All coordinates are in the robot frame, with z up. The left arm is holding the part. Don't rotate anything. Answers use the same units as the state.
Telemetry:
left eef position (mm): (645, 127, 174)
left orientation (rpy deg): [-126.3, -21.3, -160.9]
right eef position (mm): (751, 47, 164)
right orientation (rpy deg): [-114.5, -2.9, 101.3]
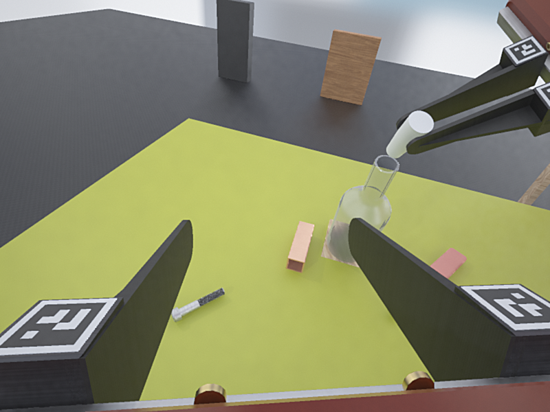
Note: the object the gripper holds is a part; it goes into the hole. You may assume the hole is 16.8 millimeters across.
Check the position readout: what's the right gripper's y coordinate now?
47

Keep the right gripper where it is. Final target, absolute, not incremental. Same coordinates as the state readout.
(751, 47, 164)
